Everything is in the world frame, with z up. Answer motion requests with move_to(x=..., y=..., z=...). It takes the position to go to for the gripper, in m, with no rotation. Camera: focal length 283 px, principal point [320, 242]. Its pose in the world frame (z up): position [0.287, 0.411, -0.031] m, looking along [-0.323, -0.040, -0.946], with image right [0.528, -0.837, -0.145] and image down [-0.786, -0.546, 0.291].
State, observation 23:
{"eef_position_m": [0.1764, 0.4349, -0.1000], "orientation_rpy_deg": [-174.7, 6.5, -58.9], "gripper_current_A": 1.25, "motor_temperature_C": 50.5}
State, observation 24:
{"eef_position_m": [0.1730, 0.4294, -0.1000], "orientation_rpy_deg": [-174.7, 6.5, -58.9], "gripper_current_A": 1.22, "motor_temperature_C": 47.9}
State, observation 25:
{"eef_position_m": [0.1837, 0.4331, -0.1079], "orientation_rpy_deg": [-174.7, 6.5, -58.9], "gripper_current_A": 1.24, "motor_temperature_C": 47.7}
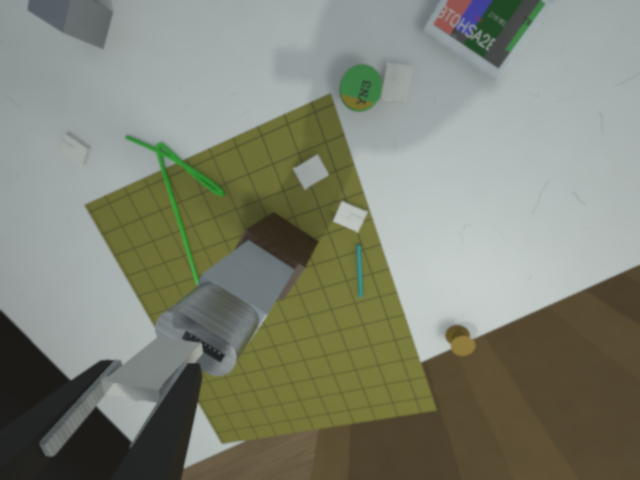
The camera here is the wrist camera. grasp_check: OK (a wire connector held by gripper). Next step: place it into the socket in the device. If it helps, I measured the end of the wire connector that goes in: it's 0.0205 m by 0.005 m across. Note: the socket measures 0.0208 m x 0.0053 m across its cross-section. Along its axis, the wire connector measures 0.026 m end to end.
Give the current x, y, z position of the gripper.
[0.1837, 0.4331, -0.1079]
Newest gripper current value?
1.24 A
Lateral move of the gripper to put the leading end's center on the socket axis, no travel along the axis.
move_to(x=0.1806, y=0.4255, z=-0.1079)
